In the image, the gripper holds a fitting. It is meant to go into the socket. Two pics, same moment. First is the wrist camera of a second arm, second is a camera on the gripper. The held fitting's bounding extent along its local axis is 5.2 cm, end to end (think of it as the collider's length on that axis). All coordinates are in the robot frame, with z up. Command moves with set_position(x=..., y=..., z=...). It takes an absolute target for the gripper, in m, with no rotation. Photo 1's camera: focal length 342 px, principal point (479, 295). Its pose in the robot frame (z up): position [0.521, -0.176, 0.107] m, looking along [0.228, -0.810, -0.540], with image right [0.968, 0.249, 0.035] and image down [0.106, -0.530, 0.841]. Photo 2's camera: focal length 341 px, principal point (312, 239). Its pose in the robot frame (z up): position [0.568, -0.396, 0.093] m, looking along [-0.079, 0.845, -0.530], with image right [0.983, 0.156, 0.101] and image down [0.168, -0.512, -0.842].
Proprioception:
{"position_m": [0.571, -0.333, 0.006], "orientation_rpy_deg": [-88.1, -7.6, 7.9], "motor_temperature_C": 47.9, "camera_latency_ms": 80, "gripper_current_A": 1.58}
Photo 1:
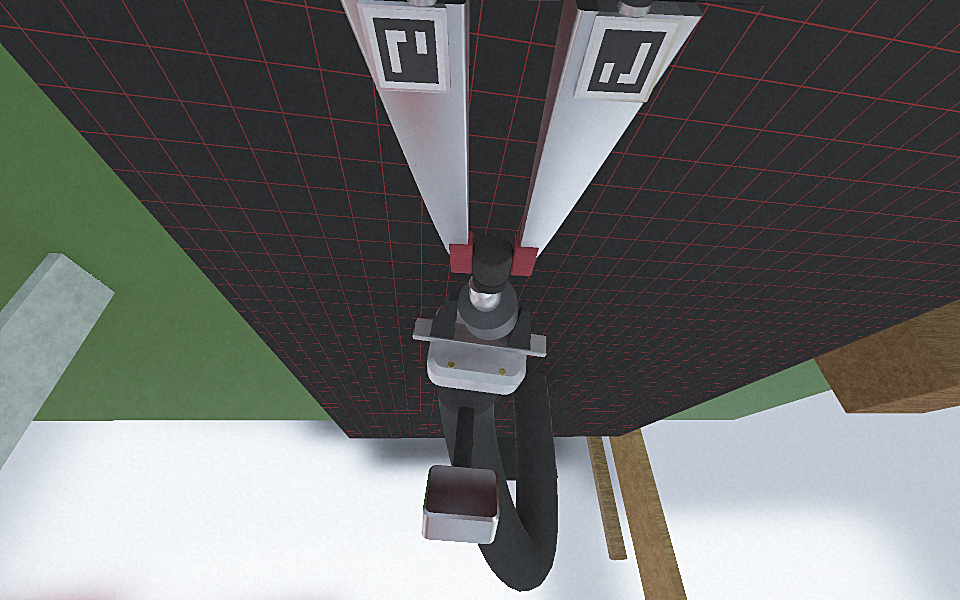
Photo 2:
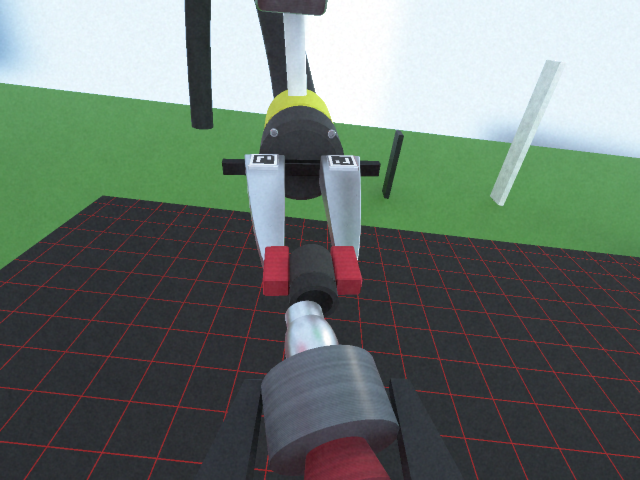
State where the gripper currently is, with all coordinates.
[0.571, -0.333, 0.006]
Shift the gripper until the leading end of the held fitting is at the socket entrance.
set_position(x=0.574, y=-0.329, z=0.007)
